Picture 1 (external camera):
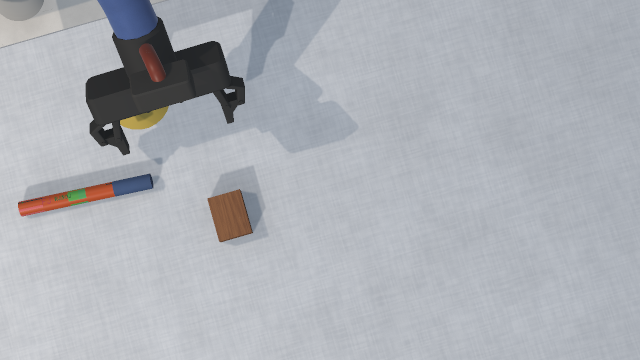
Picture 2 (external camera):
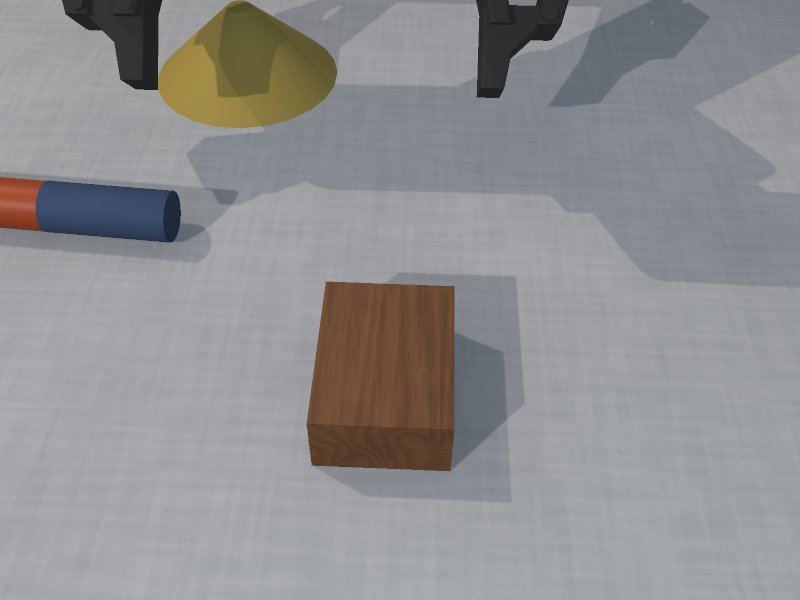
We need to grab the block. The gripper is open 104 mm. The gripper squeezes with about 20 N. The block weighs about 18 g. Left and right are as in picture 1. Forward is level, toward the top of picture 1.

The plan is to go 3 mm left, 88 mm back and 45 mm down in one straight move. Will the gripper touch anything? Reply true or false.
true
